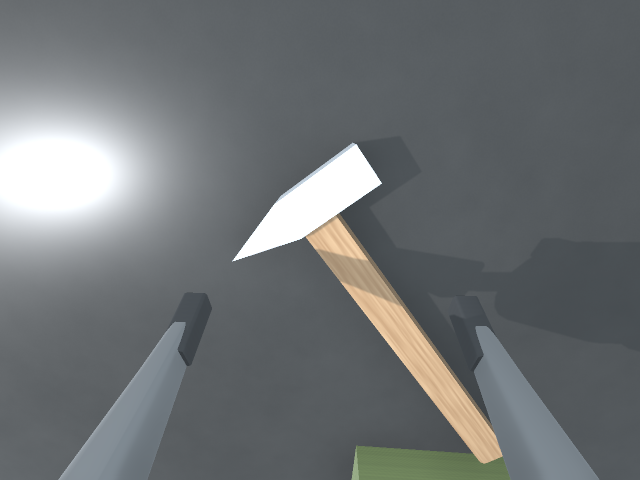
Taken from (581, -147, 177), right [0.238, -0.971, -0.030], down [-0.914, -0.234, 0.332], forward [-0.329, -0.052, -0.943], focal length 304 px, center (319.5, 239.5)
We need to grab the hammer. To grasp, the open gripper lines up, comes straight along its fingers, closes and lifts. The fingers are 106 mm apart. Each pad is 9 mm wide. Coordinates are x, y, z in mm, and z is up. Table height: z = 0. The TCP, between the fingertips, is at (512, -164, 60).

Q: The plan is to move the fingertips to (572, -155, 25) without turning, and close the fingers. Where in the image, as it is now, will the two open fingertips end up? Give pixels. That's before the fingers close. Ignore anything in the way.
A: (232, 156) and (452, 155)

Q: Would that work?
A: No.
